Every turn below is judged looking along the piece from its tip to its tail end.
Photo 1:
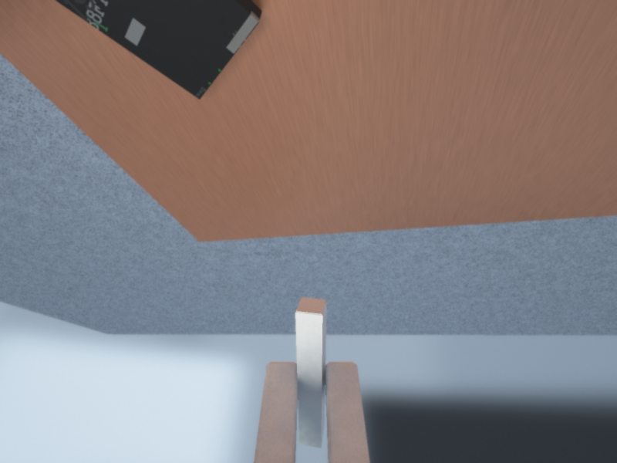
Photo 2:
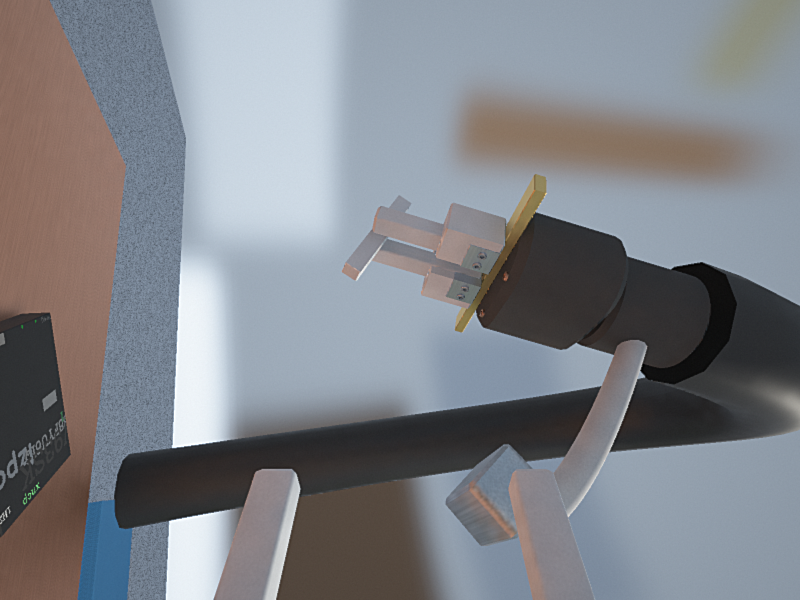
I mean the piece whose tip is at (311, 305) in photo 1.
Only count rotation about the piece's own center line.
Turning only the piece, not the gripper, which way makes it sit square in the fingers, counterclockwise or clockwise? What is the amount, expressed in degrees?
counterclockwise, 11 degrees
